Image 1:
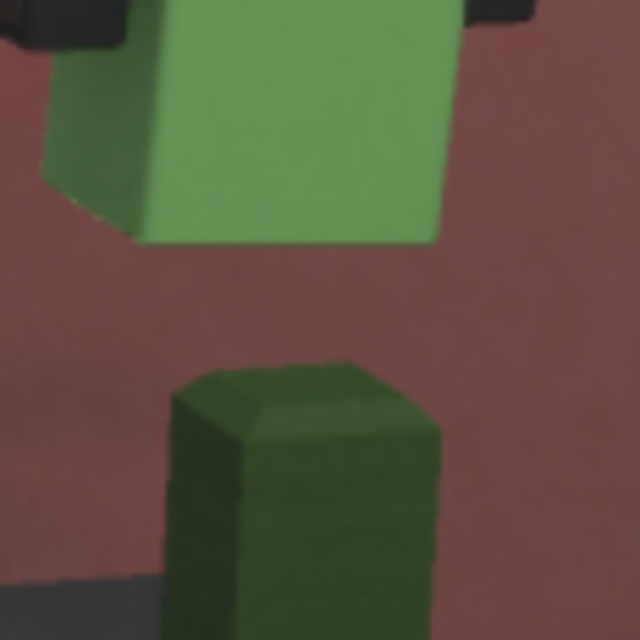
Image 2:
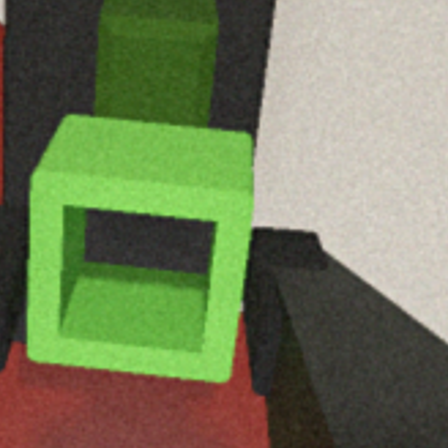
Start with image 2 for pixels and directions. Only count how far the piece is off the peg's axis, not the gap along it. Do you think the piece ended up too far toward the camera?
No
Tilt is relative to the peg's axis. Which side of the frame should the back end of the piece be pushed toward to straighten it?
Right
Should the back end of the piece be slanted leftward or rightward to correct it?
It should be slanted rightward.
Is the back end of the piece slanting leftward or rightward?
It slants leftward.
